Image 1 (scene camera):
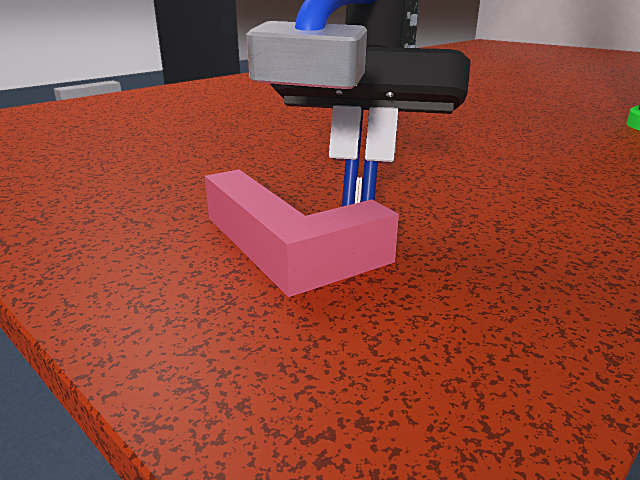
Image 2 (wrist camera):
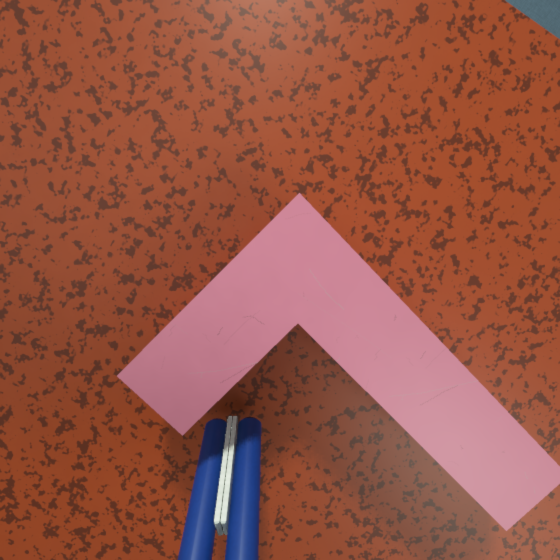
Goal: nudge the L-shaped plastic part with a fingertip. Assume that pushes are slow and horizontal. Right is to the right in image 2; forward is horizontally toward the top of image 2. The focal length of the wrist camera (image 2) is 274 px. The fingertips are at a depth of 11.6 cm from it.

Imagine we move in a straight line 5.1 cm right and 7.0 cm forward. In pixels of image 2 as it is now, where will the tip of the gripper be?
(357, 257)

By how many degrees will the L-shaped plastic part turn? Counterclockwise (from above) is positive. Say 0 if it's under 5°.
-25
